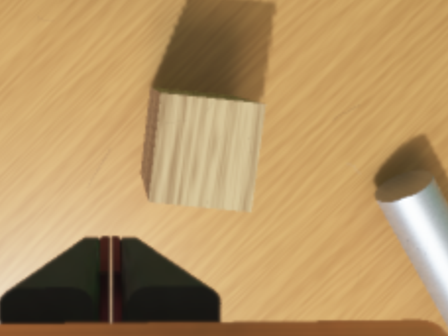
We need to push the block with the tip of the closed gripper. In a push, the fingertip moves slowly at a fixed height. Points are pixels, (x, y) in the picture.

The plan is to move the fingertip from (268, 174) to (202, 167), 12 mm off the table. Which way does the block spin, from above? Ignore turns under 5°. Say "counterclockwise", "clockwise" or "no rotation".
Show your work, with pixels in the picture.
In the picture, it goes mostly left.
The center of mass is at (195, 143). Projected to the push's height, it's at (190, 138).
The push's line passes below the center of mass.
Pushing left, below the center of mass, turns it clockwise.
Answer: clockwise
